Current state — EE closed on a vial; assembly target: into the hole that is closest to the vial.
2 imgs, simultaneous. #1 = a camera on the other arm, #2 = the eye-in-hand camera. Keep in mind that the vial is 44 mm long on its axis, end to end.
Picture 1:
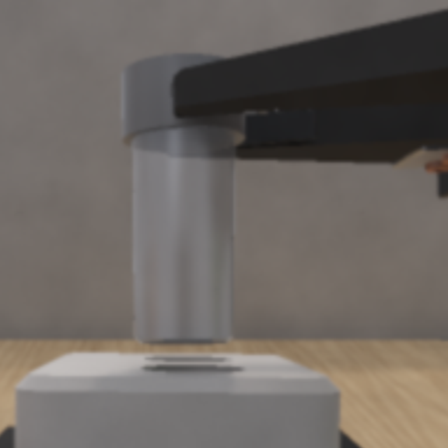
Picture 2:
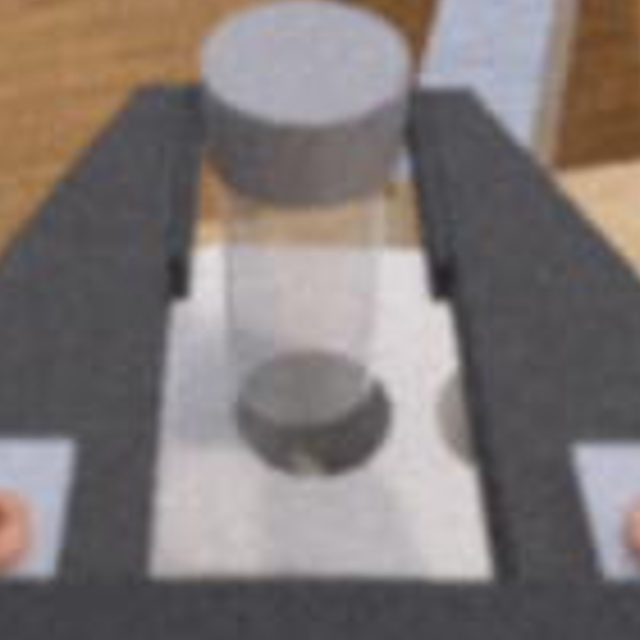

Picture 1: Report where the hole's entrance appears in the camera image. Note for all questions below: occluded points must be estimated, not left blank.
(193, 368)
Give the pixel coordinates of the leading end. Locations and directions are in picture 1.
(183, 342)
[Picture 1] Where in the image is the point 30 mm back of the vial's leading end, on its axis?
(183, 161)
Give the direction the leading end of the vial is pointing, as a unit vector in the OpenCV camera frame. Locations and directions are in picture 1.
[0.01, 0.99, 0.10]
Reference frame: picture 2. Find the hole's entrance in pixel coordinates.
(313, 411)
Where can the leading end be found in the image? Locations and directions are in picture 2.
(300, 371)
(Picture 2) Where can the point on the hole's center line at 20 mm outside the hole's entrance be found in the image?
(317, 286)
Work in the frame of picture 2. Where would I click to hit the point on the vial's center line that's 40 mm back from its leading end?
(304, 90)
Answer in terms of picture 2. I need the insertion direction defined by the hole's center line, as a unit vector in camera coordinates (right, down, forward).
[0.00, 0.82, 0.57]
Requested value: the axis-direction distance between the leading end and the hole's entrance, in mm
5 mm
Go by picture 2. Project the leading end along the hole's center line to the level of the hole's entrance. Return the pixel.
(299, 398)
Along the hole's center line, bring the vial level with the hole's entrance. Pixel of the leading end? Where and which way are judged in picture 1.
(183, 368)
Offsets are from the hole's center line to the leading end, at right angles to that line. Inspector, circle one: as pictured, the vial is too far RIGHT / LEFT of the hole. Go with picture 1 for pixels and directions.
Left
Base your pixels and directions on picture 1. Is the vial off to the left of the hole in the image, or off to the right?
It's off to the left.
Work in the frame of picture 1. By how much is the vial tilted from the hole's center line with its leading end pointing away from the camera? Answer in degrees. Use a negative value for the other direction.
0
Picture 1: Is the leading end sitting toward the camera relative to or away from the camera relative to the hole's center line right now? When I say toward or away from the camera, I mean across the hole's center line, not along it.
Toward
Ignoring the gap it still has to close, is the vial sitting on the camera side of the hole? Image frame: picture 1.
Yes
